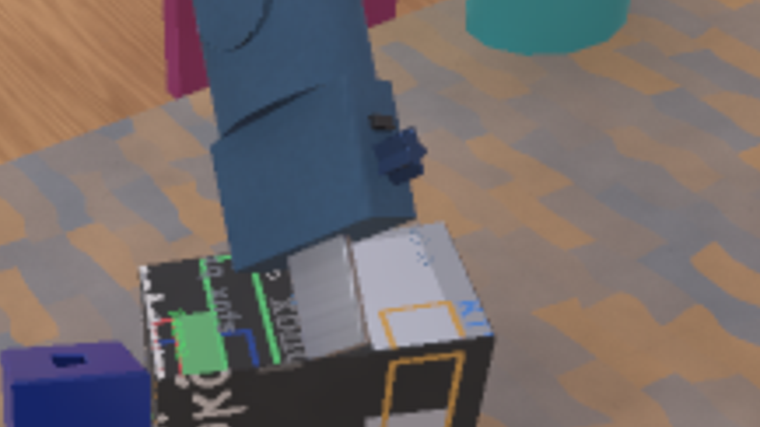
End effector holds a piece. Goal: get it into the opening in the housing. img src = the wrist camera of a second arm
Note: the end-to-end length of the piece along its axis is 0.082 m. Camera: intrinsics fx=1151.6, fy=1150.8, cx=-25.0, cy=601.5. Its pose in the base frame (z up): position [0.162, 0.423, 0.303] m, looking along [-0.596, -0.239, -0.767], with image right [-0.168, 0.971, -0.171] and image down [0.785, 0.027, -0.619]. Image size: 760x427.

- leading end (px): (342, 350)
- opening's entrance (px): (70, 359)
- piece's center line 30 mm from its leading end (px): (285, 55)
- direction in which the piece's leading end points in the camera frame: [0.21, 0.98, 0.05]
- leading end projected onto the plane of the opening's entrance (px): (342, 362)
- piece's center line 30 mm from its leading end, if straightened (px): (360, 21)
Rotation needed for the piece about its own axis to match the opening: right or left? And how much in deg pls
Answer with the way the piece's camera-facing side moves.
left, 38 degrees
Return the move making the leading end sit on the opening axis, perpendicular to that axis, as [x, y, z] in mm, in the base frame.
[-4.1, -28.7, -2.3]
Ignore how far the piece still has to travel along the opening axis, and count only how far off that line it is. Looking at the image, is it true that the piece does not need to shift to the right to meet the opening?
Yes
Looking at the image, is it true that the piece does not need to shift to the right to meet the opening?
Yes
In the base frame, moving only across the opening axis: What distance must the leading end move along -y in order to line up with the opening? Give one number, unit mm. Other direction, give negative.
28.7
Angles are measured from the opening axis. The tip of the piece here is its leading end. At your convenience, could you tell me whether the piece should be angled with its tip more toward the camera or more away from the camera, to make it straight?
Away
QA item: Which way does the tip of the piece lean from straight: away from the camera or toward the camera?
The tip leans 18° toward the camera.
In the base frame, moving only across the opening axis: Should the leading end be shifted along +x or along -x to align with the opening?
-x
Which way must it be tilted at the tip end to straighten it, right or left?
left
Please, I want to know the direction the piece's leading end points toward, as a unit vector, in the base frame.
[0.70, 0.22, -0.68]
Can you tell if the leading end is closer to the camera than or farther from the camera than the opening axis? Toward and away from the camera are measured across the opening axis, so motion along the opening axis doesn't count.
closer
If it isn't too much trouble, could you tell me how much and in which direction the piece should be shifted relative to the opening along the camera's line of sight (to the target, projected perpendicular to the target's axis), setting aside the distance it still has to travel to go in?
6.3 mm away from the camera
